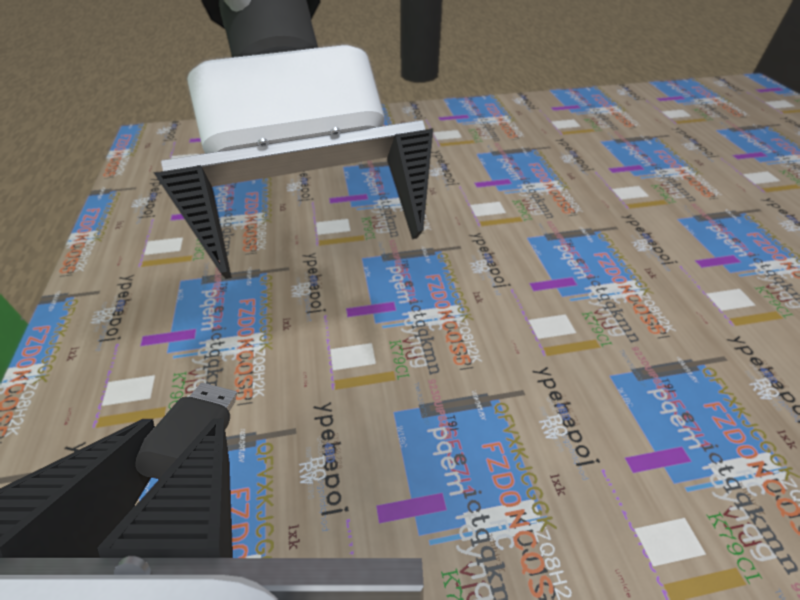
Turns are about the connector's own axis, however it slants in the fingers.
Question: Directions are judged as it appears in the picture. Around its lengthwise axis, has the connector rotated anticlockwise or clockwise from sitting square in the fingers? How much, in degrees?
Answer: Clockwise, 17°

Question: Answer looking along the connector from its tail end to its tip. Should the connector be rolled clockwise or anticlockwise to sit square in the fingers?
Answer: Anticlockwise

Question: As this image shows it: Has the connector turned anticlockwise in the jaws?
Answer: No

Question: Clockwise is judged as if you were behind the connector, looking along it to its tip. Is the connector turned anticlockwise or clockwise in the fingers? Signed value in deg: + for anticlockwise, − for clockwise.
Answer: -17
